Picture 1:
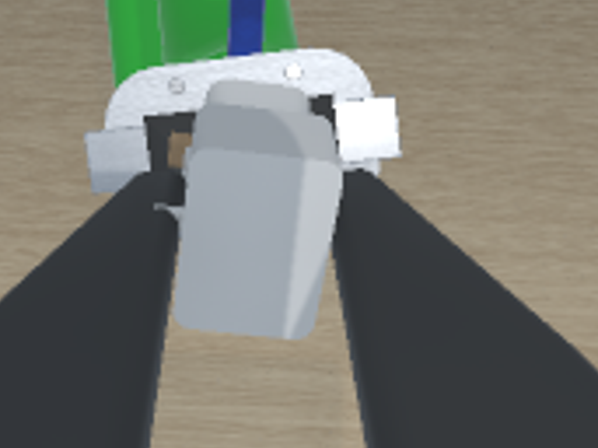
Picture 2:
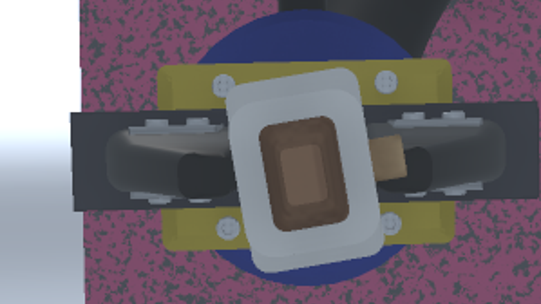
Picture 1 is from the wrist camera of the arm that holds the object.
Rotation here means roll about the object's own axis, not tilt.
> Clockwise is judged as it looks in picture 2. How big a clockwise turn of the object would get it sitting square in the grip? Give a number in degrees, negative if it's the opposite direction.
8

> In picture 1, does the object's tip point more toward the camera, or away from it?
away
